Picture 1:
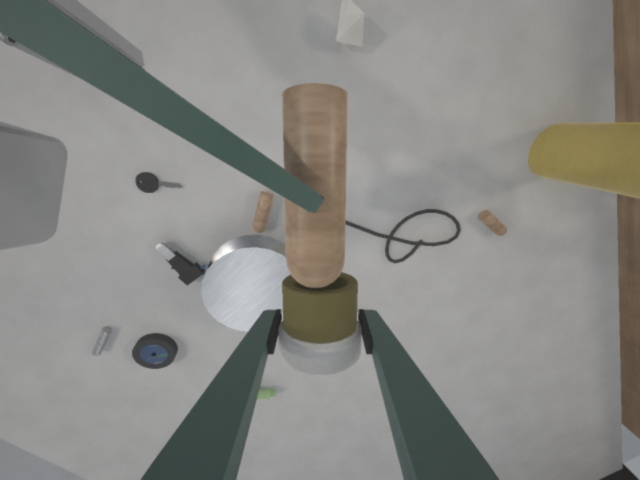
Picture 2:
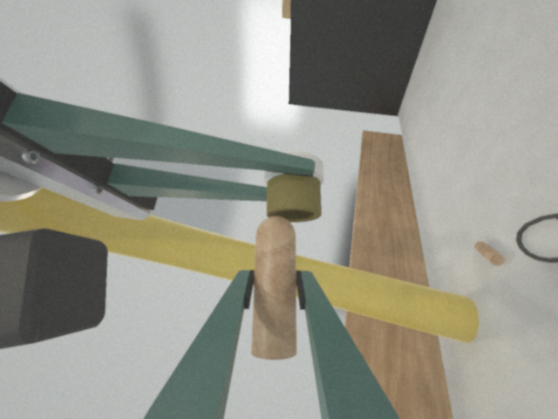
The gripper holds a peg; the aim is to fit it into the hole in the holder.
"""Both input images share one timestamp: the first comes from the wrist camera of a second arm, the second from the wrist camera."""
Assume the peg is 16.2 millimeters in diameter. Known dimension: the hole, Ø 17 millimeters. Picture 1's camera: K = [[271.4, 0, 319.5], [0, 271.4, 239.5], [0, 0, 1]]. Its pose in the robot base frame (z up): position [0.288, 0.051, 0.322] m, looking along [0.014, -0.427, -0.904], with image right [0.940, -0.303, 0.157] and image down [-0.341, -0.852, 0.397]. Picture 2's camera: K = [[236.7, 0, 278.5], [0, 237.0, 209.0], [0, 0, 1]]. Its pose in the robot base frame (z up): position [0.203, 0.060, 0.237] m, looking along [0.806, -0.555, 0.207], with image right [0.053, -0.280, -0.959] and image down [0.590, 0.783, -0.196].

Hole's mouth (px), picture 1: [319, 280]
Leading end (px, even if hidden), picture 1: [315, 285]
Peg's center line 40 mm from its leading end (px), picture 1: [315, 136]
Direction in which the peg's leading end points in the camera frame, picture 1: [0.00, 0.98, 0.17]
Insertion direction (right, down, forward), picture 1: [0.00, 0.98, 0.17]
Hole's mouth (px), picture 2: [293, 216]
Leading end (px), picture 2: [276, 217]
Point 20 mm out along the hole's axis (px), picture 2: [294, 265]
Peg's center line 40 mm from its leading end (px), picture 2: [274, 323]
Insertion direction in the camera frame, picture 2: [0.01, -0.96, 0.29]
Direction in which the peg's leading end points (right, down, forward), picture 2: [0.01, -0.96, 0.29]
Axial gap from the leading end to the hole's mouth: 1 mm
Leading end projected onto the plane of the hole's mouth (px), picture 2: [276, 215]
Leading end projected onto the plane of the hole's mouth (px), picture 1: [315, 288]
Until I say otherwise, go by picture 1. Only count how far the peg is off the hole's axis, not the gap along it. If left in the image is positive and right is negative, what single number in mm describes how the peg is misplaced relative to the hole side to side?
+1 mm
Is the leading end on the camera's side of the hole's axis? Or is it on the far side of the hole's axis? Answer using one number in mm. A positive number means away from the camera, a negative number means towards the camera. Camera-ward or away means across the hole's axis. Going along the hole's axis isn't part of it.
-7
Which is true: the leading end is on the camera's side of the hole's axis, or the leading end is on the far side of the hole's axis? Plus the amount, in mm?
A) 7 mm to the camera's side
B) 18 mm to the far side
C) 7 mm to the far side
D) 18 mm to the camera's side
A
